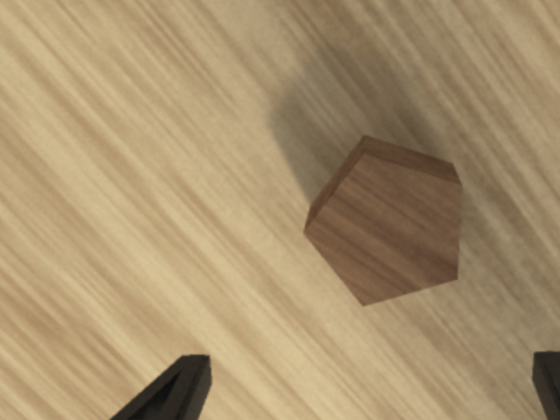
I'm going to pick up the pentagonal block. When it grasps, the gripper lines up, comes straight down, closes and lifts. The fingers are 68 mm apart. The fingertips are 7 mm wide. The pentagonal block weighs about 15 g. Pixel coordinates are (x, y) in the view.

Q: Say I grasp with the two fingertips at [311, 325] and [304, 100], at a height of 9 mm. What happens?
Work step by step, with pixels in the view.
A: Way in: clear.
The fingers overlap it by 11 mm from their tips.
They only catch its edge, so the first finger pushes it aside.
Answer: A finger catches its edge, and pushes it aside.
